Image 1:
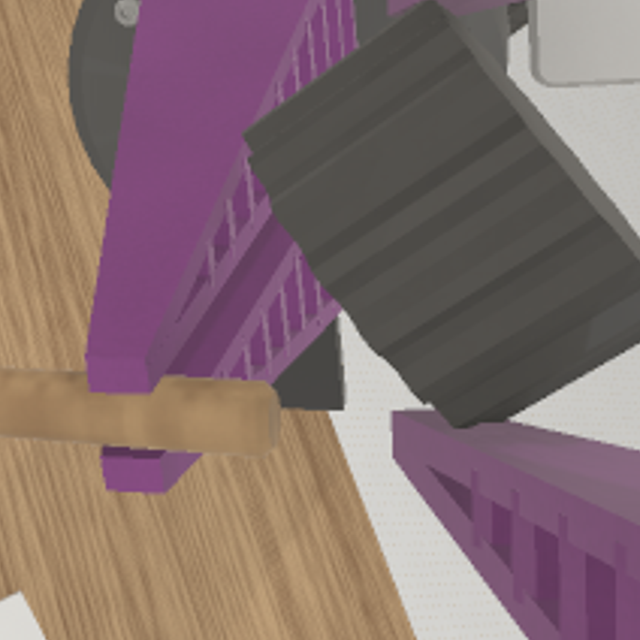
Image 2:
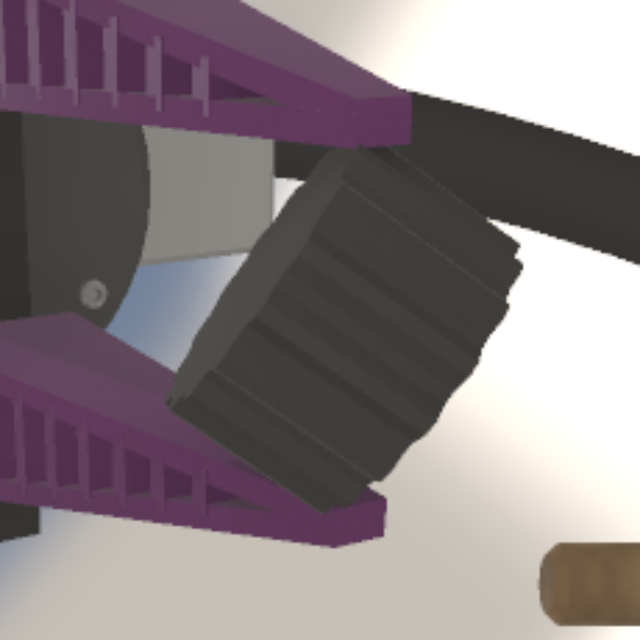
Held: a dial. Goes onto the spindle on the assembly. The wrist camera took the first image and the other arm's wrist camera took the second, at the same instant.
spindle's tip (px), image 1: (274, 420)
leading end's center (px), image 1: (361, 274)
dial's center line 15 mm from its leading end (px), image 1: (507, 179)
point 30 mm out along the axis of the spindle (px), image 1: (594, 441)
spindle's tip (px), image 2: (546, 584)
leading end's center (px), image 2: (411, 378)
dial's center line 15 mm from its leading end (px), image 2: (297, 297)
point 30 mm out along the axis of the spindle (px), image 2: (242, 584)
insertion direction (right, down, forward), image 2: [1.00, 0.00, -0.05]
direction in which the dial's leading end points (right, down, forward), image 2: [0.83, 0.53, 0.16]
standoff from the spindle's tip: 12 mm
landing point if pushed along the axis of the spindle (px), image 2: (523, 377)
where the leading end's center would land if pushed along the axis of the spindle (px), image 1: (233, 272)
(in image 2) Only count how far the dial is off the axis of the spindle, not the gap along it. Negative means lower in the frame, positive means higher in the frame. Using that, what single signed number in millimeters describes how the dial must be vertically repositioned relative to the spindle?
-21 mm
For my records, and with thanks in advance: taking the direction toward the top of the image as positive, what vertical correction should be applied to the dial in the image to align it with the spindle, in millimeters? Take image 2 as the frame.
-21 mm
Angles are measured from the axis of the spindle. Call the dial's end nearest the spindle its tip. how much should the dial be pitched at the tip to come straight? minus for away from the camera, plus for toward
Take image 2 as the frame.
+11°
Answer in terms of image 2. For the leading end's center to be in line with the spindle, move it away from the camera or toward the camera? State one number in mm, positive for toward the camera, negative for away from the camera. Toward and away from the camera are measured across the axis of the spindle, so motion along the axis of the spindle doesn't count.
11
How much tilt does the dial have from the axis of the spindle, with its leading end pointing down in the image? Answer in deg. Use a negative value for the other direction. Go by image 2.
33
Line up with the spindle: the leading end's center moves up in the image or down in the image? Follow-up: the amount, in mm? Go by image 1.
down, 15 mm
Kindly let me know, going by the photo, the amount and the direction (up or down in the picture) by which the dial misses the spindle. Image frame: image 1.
Up, 15 mm
